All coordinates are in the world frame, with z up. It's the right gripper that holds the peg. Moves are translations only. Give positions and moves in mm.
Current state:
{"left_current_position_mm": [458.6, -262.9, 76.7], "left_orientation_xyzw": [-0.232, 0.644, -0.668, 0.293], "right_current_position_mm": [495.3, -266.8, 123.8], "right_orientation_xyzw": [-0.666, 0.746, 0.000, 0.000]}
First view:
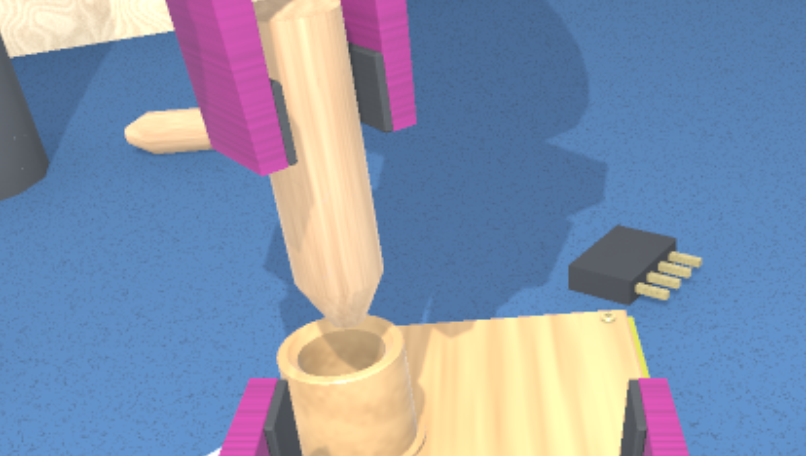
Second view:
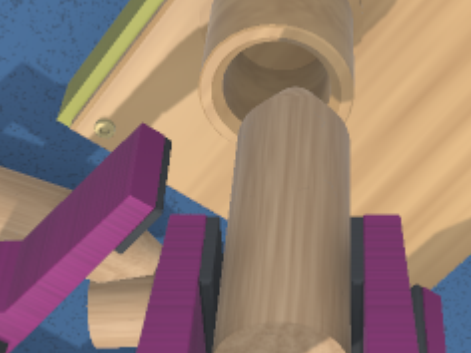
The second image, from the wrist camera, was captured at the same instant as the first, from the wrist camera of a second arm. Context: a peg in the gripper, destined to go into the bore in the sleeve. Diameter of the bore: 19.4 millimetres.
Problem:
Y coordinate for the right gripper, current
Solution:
-266.8
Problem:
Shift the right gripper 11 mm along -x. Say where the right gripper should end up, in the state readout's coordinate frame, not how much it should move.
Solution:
[484.3, -266.8, 123.8]
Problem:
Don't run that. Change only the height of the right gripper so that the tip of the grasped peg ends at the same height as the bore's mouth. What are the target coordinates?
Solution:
[495.3, -266.8, 118.9]
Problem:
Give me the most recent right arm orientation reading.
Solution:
[-0.666, 0.746, 0.000, 0.000]
